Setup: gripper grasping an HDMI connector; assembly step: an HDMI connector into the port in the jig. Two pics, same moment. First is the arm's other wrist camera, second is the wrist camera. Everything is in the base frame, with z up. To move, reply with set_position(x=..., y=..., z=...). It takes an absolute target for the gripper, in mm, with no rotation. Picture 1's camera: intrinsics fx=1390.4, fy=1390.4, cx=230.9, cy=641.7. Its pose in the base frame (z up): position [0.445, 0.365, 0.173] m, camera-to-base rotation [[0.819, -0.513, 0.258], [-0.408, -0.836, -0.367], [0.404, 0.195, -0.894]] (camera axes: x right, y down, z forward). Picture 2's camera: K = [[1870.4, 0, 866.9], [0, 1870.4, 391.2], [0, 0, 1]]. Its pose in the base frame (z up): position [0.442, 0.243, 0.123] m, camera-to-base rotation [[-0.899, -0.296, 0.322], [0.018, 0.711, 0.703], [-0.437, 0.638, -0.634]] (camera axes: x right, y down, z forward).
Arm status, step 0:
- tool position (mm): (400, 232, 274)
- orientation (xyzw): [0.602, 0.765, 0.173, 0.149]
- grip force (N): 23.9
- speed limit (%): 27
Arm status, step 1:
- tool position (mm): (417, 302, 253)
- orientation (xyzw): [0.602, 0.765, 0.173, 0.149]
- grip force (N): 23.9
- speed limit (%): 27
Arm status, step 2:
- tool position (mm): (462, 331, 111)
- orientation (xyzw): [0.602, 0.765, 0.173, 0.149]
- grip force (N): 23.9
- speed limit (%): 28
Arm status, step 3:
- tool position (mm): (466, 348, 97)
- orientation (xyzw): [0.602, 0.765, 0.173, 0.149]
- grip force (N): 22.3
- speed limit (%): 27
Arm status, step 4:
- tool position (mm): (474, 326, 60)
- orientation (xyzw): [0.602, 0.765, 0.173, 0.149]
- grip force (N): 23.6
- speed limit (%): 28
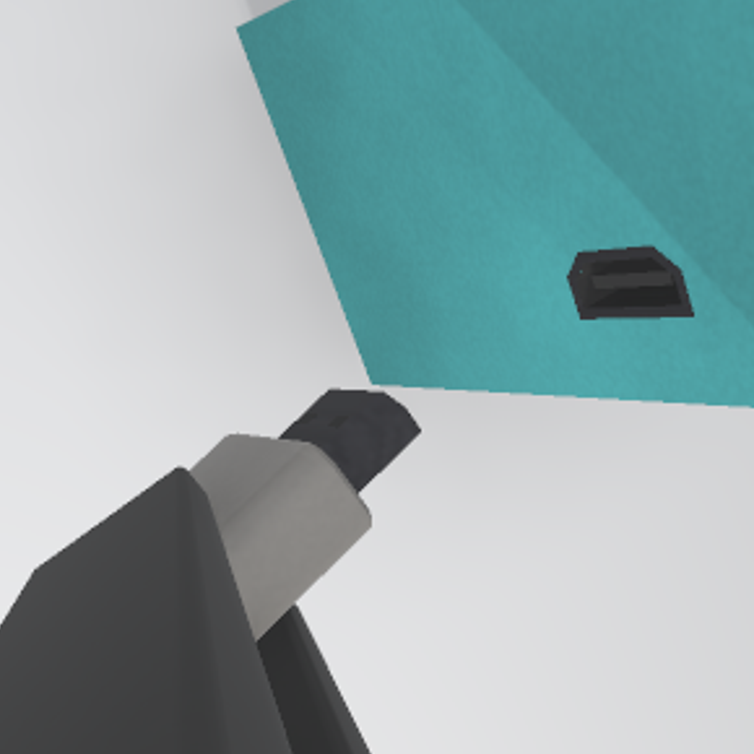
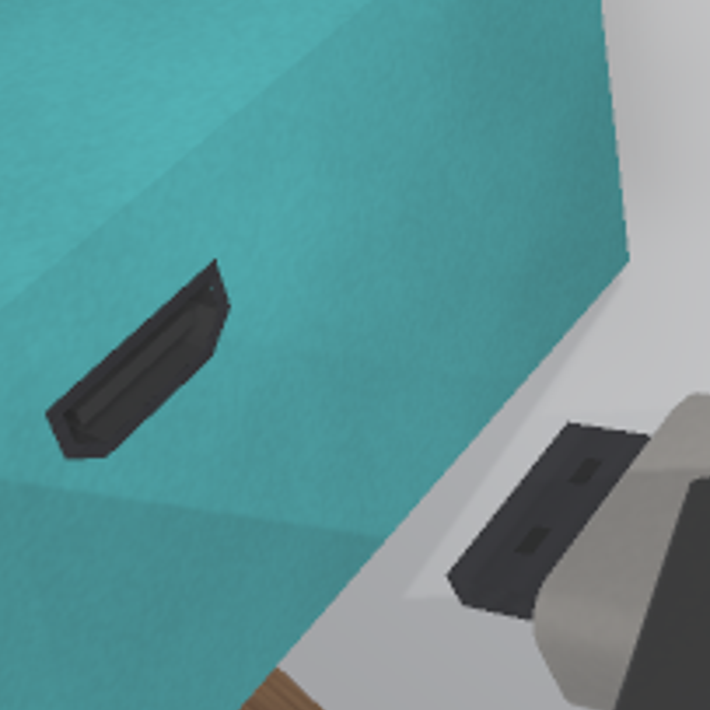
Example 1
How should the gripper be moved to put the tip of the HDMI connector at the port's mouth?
set_position(x=503, y=324, z=61)
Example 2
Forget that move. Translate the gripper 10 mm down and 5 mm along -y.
set_position(x=474, y=321, z=50)
